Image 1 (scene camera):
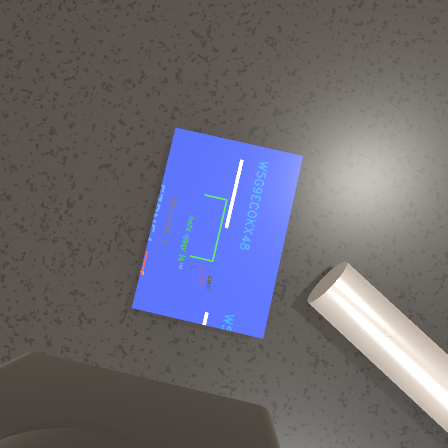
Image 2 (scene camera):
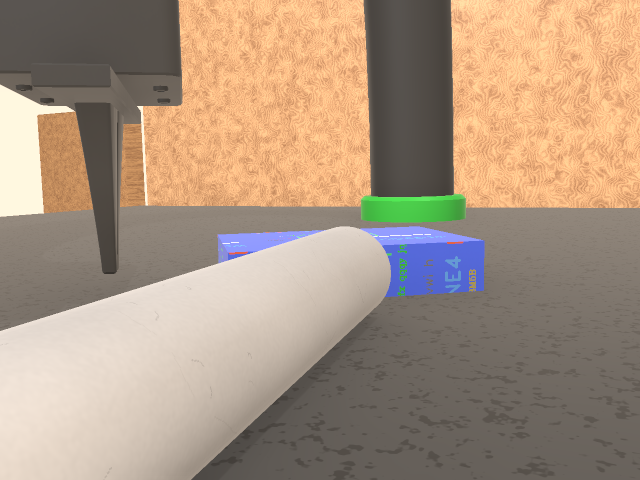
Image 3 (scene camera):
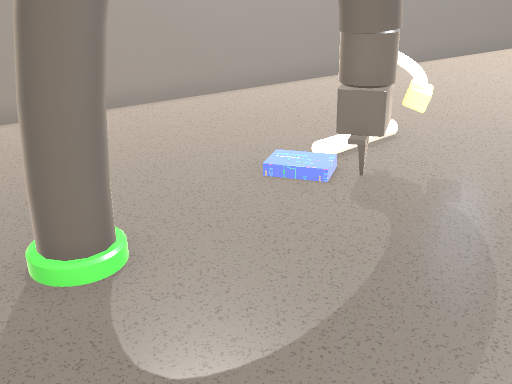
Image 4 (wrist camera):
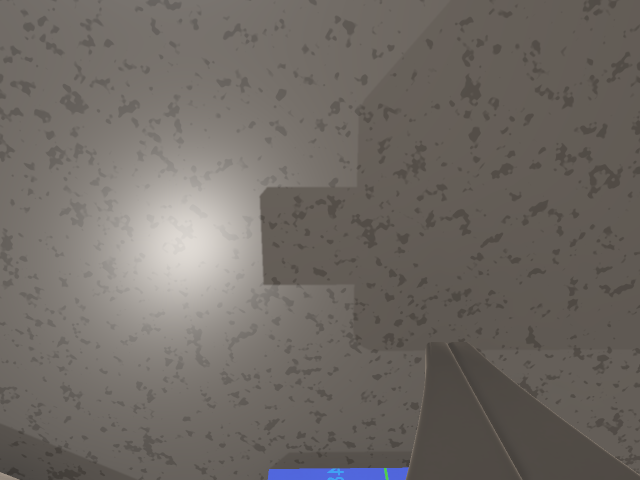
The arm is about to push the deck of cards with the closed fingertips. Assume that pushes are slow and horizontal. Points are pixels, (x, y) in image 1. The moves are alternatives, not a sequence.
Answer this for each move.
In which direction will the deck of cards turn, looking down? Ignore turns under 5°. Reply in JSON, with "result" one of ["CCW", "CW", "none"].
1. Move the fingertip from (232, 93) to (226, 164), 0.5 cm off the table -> {"result": "none"}
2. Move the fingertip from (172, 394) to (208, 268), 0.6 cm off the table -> {"result": "none"}
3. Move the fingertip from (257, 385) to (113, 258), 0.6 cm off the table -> {"result": "CW"}
